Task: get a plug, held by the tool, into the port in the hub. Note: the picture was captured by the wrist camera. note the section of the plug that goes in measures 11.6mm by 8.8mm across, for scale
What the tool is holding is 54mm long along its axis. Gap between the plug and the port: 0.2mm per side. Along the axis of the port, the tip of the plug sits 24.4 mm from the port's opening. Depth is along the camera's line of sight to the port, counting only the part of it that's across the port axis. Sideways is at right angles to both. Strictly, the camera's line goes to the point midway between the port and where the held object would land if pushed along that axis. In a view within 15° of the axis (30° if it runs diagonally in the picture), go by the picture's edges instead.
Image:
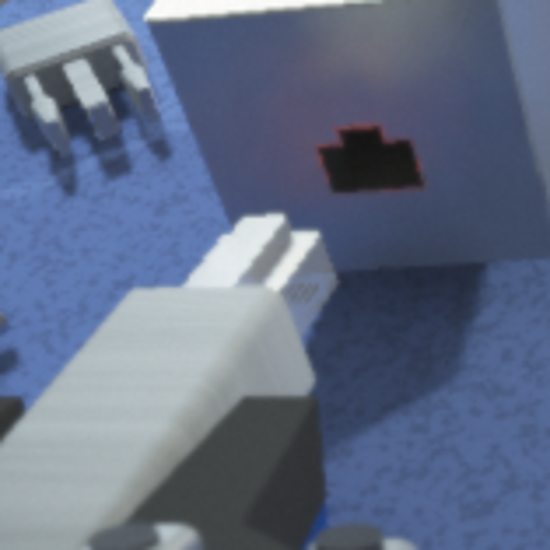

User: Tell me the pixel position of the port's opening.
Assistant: [371, 166]

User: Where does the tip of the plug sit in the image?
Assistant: [282, 257]

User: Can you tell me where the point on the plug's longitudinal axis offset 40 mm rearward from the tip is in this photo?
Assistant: [105, 498]

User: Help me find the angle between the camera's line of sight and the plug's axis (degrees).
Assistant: 42°

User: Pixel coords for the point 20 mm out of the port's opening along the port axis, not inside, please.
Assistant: [332, 263]

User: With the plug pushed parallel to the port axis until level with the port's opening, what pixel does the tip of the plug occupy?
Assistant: [334, 139]

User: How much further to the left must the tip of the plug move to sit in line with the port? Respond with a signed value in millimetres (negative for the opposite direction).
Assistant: -5.3

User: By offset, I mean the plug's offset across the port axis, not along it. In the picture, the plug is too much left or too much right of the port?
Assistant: Too much left

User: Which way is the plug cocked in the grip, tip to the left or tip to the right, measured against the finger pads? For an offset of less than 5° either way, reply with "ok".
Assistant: Right

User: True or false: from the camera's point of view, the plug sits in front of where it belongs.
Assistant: True

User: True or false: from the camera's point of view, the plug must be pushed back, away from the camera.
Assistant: True

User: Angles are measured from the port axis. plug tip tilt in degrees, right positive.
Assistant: 8

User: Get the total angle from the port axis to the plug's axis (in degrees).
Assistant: 8°
